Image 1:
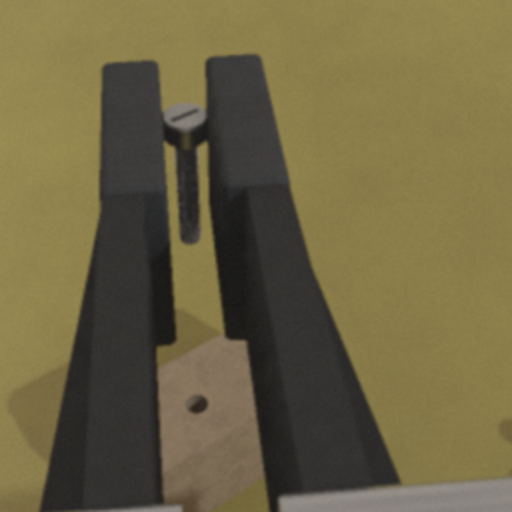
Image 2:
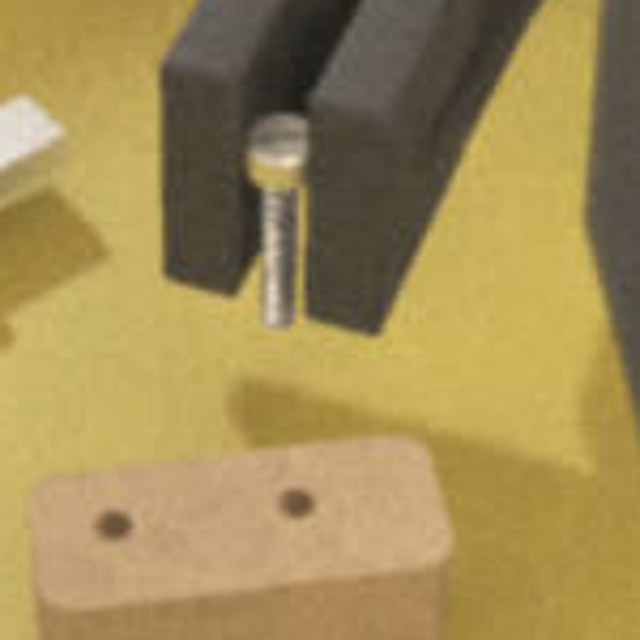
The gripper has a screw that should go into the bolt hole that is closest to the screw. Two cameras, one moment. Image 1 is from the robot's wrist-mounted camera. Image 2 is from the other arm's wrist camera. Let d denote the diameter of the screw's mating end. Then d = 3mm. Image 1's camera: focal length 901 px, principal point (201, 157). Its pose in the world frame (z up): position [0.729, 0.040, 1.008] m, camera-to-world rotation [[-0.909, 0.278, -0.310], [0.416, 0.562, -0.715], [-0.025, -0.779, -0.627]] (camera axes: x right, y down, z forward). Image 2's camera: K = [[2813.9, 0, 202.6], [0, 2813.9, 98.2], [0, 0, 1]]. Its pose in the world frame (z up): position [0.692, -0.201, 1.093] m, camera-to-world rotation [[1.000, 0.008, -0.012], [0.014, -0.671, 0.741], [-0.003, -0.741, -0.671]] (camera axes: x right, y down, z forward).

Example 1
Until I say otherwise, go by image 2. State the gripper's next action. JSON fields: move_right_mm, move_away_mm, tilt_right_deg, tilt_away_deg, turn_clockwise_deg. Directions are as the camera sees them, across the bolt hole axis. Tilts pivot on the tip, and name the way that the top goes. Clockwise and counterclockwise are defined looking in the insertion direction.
{"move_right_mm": 2.0, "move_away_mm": 4.9, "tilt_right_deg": 0, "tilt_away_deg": 0, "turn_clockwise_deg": 0}
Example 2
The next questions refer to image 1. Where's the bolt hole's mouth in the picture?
(197, 404)
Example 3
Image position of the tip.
(190, 238)
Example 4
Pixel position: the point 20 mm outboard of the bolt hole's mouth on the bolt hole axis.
(193, 315)
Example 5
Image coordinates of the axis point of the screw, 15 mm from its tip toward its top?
(186, 150)
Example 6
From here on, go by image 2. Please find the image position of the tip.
(278, 318)
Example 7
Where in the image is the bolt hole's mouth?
(296, 503)
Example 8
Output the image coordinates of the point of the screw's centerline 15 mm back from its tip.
(281, 187)
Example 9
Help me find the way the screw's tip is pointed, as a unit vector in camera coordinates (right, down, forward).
[0.00, 0.74, 0.67]
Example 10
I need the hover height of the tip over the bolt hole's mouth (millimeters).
29.5 mm
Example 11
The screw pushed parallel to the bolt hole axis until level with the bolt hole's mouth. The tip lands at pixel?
(273, 545)
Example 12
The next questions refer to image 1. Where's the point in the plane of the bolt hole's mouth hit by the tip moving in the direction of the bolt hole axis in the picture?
(196, 375)
